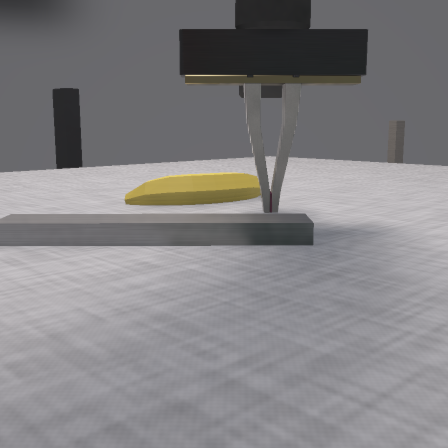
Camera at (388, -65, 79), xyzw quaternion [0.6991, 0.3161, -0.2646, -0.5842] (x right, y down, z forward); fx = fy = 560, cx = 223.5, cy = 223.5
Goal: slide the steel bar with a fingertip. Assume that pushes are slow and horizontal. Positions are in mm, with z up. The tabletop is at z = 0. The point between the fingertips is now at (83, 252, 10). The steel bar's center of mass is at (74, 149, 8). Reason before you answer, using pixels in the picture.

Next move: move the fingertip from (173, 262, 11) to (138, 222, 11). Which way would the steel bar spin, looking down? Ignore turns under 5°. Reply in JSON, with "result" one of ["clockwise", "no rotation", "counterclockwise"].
Center of mass: (155, 229)
Path: (375, 224) to (298, 224)
Looking along the push, its line passes 1 mm left of the center of mass.
That leaves almost no lever to turn it.
Answer: {"result": "no rotation"}
